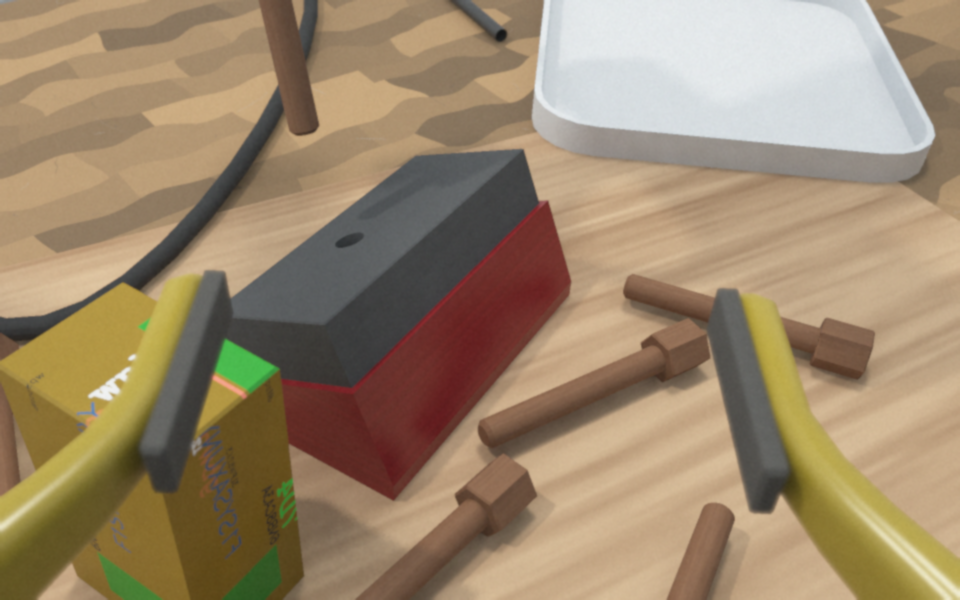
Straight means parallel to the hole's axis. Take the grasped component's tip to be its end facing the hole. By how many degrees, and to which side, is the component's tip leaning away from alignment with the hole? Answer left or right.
9 degrees, left
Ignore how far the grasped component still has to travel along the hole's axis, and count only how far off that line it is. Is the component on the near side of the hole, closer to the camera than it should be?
No
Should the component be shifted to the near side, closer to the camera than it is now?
Yes
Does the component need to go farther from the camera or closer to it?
Closer to the camera, by 7 mm.
